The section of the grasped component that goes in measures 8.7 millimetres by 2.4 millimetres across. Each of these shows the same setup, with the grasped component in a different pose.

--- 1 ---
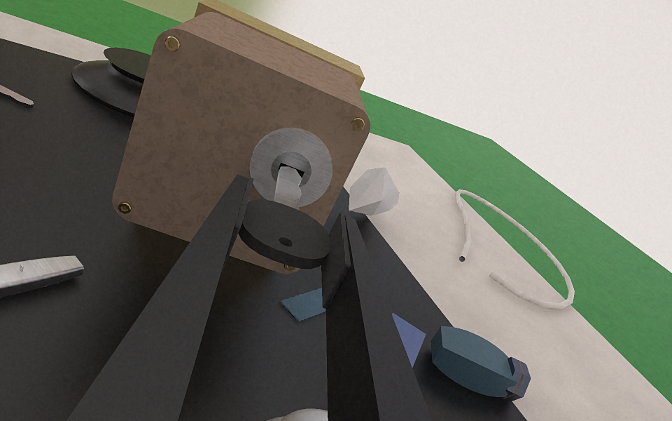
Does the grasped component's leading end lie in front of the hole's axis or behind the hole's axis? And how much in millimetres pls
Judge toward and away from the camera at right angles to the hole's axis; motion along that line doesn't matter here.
0.0 mm
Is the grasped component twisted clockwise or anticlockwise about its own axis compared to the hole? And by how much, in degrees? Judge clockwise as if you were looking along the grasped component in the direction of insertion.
0.0°
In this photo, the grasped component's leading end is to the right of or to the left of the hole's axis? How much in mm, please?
0.0 mm
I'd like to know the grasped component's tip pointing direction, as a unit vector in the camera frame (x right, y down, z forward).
[-0.04, -0.45, 0.89]

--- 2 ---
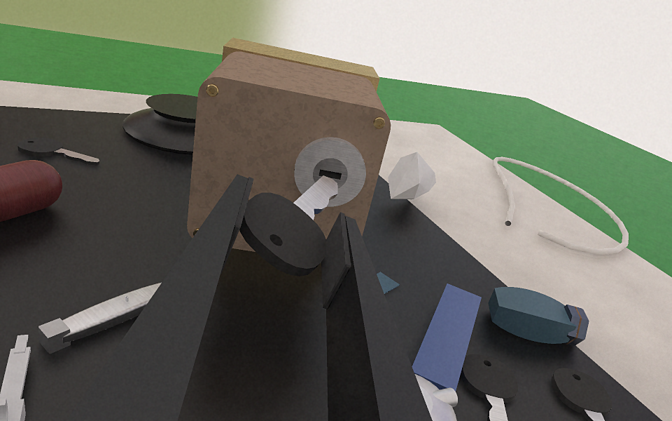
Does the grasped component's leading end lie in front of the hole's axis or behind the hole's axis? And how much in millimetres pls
7.4 mm in front
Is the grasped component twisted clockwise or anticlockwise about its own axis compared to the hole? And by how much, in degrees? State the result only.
25.4° clockwise
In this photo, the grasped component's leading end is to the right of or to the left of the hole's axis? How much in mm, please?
0.7 mm right
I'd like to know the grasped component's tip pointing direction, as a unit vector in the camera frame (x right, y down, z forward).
[0.30, -0.36, 0.89]

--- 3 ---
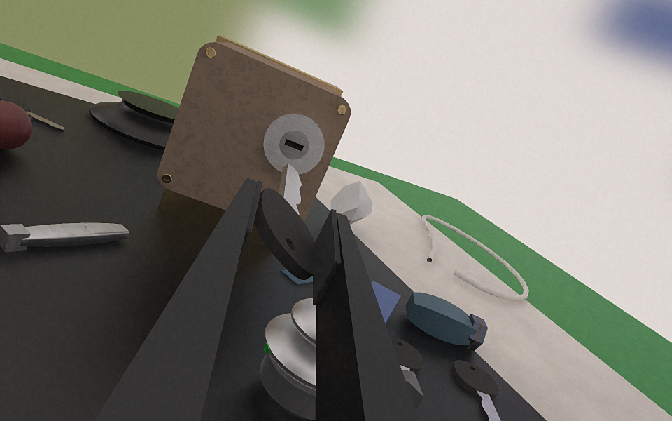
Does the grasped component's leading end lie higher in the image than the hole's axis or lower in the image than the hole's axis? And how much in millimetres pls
3.6 mm higher
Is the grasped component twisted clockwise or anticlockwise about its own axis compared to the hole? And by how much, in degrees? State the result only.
30.9° clockwise
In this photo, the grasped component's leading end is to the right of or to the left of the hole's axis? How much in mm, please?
2.3 mm left
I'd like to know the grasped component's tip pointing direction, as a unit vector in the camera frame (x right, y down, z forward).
[-0.04, -0.45, 0.89]

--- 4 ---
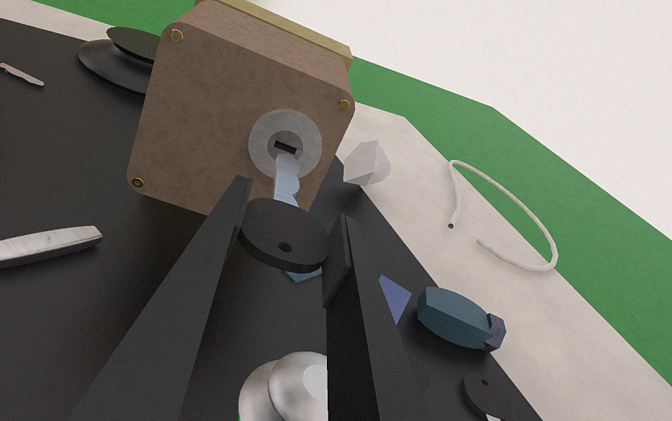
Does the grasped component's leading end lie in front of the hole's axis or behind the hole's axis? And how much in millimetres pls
6.9 mm in front
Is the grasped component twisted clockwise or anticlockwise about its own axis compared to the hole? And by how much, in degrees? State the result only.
0.8° clockwise
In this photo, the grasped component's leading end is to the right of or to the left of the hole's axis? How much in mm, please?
1.8 mm right
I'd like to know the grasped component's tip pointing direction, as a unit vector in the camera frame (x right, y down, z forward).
[-0.05, -0.57, 0.82]

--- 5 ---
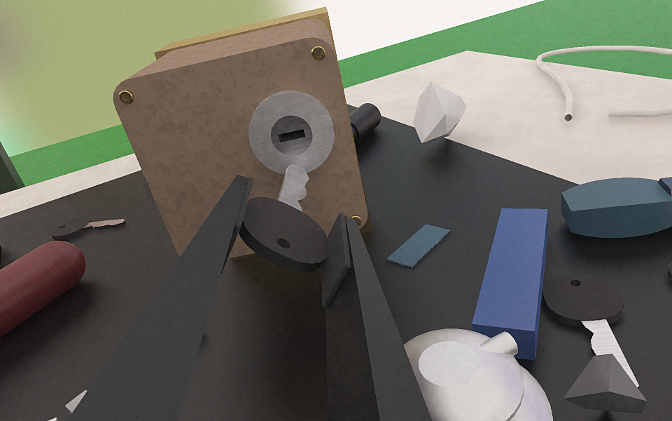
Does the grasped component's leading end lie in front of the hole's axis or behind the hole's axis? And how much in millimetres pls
12.2 mm behind
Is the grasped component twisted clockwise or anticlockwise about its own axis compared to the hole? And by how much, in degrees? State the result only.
40.9° clockwise
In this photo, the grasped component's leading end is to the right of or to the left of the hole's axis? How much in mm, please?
3.8 mm right
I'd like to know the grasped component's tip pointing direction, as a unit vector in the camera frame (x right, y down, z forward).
[0.03, -0.47, 0.88]

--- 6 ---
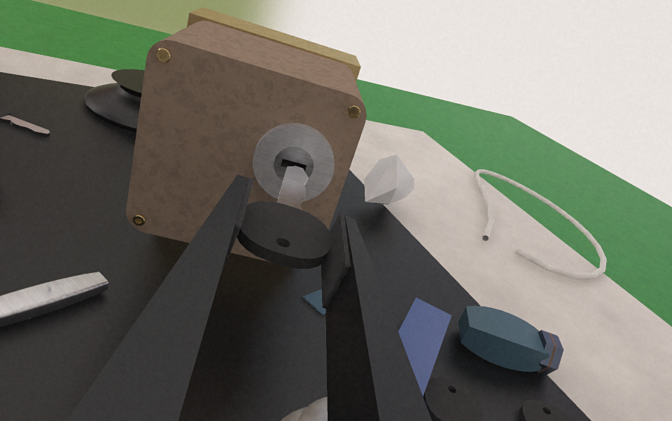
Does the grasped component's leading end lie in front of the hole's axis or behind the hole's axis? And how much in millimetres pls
0.3 mm behind
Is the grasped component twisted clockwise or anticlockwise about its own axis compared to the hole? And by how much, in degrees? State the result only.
2.2° clockwise
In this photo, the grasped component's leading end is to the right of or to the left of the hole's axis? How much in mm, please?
1.9 mm right
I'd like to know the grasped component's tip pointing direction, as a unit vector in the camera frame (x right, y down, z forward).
[0.02, -0.46, 0.89]

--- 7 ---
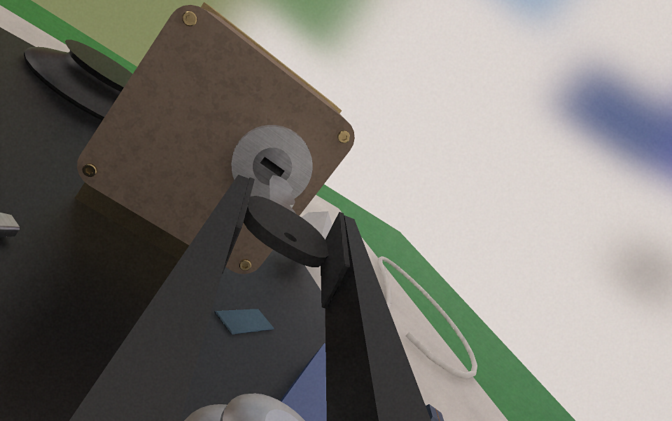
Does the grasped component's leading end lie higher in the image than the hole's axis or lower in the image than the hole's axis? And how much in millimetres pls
3.9 mm lower
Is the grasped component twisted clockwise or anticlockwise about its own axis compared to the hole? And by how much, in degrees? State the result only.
4.1° anticlockwise
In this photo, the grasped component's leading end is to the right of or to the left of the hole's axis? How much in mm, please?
2.9 mm right
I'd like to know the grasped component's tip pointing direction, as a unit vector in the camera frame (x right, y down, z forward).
[-0.13, -0.36, 0.92]

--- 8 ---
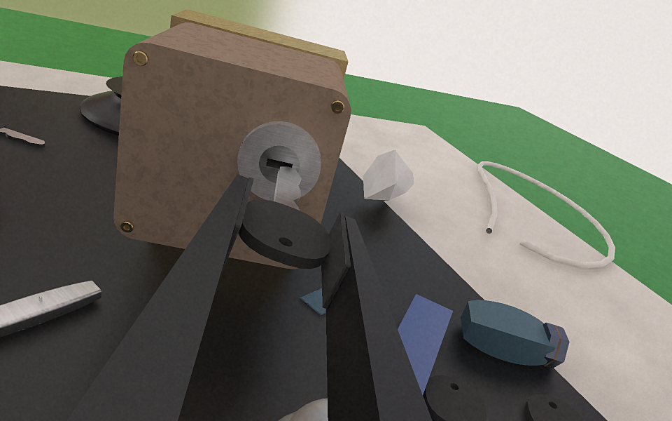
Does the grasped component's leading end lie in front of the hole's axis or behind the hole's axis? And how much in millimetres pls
1.6 mm behind
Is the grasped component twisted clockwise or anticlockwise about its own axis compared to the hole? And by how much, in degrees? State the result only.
9.7° clockwise
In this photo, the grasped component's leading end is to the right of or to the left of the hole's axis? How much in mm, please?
4.4 mm right
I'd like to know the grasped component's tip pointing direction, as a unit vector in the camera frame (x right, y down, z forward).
[-0.05, -0.45, 0.89]
